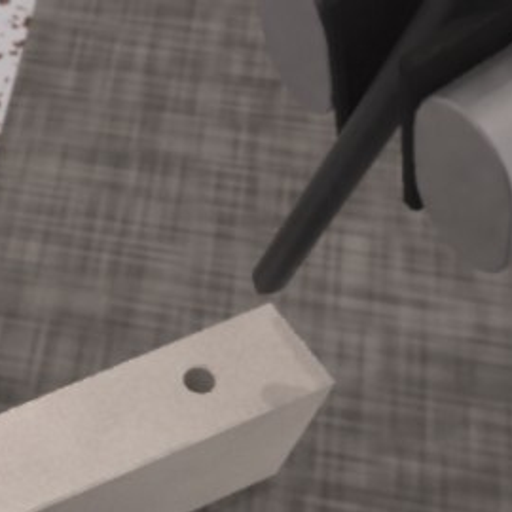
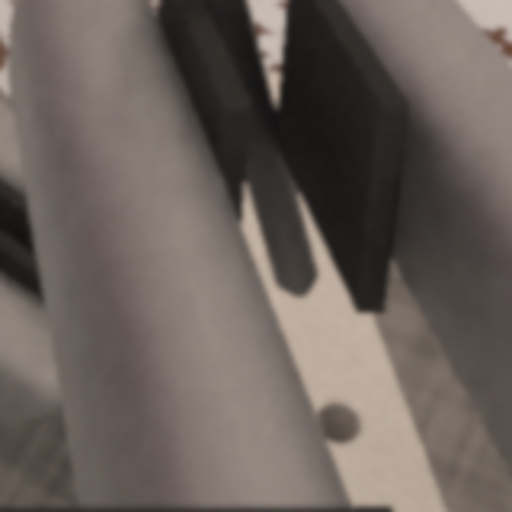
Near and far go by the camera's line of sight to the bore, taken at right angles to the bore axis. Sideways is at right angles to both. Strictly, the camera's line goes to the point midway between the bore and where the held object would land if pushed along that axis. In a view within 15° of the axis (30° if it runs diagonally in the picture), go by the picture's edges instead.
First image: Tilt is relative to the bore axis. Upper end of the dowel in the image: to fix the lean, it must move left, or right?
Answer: left
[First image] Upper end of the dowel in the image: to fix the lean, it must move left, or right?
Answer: left
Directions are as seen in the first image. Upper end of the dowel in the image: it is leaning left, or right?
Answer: right
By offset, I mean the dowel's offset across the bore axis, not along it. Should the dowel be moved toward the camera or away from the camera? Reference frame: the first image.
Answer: away from the camera
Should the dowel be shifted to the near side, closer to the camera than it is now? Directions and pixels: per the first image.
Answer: No
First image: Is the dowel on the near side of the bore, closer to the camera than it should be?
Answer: Yes
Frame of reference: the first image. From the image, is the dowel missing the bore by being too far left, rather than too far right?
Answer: No
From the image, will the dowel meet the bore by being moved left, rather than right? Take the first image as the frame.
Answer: Yes
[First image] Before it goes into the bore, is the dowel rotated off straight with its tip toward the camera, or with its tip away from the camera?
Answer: It's rotated with its tip away from the camera.
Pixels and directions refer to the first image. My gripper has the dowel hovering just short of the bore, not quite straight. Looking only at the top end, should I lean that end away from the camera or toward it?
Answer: Away from the camera.
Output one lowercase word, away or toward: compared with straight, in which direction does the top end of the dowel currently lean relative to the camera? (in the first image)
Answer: toward
